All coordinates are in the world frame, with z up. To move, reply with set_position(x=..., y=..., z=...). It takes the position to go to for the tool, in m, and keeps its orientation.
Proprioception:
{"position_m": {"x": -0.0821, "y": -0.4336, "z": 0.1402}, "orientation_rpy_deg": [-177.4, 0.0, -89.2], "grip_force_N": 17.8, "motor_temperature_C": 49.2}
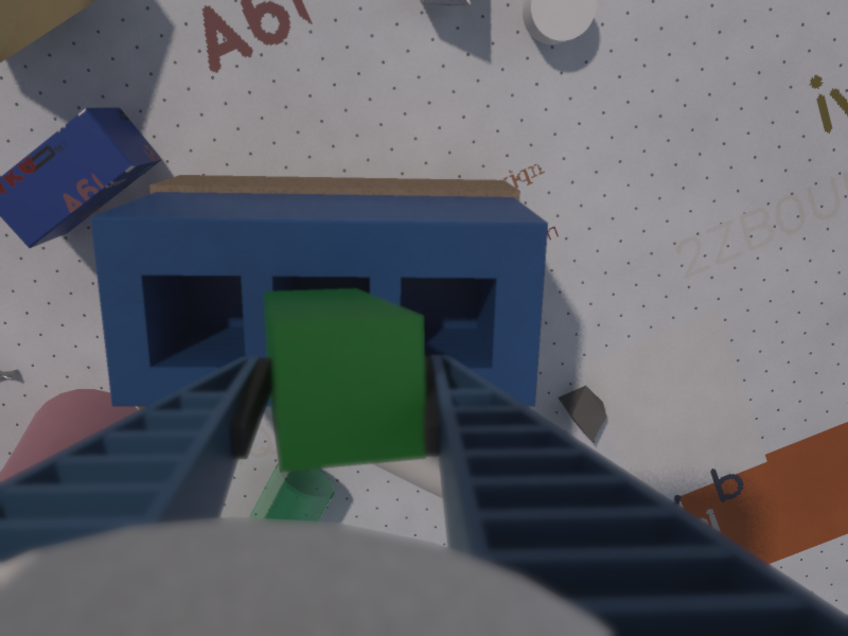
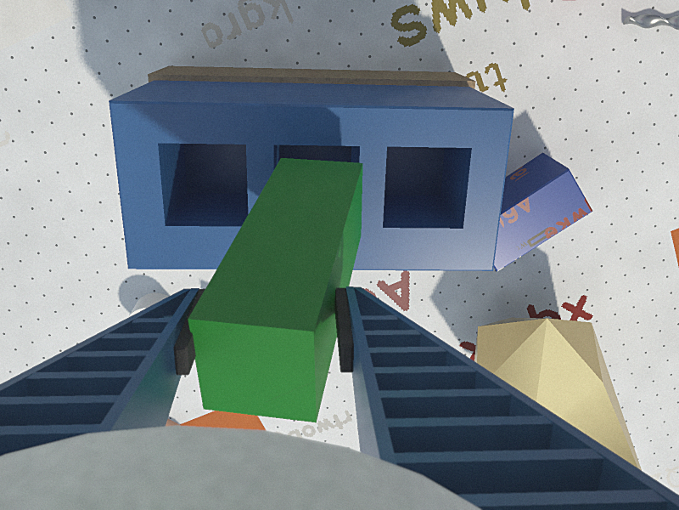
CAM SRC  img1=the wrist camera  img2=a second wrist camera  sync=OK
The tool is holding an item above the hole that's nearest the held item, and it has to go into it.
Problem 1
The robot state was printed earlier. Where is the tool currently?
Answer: {"x": -0.0821, "y": -0.4336, "z": 0.1402}
